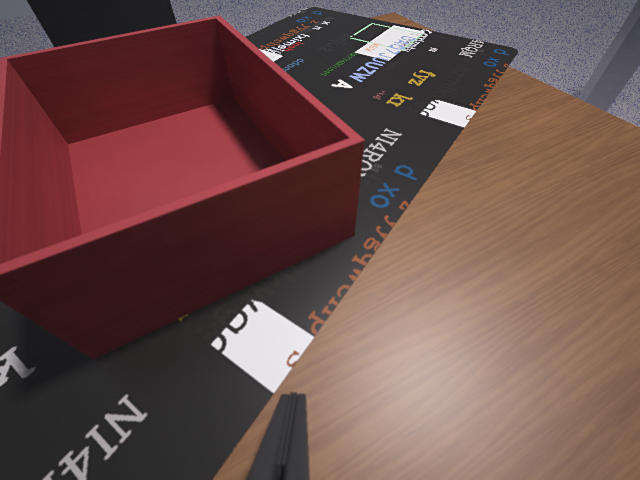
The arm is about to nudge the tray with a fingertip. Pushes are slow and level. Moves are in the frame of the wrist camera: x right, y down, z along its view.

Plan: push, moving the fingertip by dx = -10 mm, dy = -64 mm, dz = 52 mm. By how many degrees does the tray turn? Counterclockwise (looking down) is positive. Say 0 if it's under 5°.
8
